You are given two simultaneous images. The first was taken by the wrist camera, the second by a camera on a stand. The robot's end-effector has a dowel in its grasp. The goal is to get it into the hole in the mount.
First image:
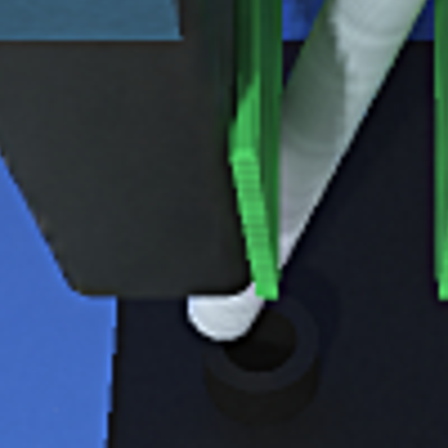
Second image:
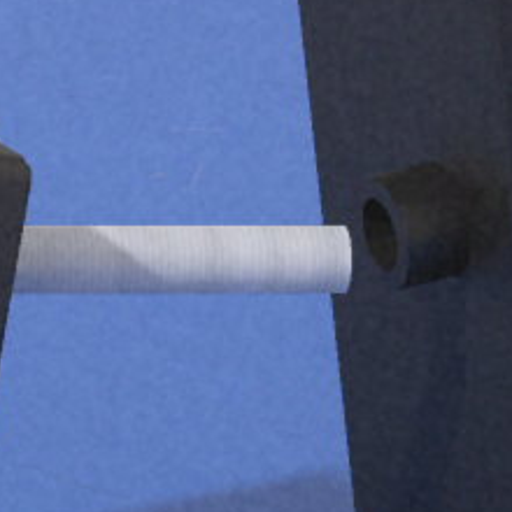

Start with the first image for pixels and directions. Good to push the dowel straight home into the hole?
No. Tilt the dowel's tail end 13° left and 11° away from the camera, pivoting on its leading end. Shift the dowel 2.8 mm right and 0.5 mm toward the camera. Then guide it straight in.
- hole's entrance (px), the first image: (260, 340)
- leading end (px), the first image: (221, 306)
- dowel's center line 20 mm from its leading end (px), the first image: (272, 204)
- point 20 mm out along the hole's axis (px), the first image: (250, 199)
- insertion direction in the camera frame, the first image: [0.00, 0.61, 0.79]
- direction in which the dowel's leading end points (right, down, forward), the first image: [-0.23, 0.45, 0.86]
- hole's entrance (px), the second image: (380, 234)
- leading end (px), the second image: (343, 259)
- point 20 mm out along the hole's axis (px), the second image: (153, 291)
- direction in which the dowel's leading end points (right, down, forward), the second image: [0.99, 0.00, 0.11]
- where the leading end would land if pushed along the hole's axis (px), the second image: (396, 245)
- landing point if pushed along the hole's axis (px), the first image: (224, 337)
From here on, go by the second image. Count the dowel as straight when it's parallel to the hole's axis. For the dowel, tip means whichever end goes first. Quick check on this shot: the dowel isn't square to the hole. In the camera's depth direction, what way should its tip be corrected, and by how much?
Away from the camera, 10°
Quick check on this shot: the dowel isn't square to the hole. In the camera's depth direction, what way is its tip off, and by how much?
Toward the camera, 10°
